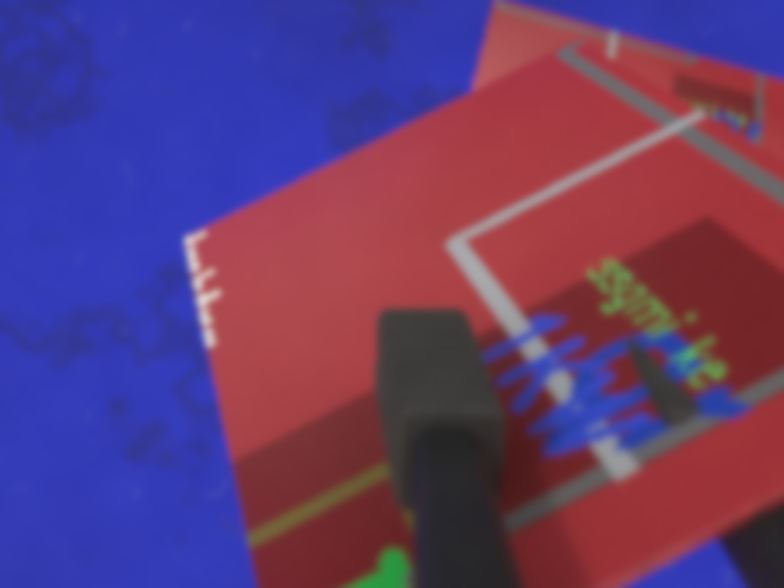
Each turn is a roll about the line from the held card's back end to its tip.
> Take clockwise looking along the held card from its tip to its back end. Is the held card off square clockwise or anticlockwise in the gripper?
Clockwise
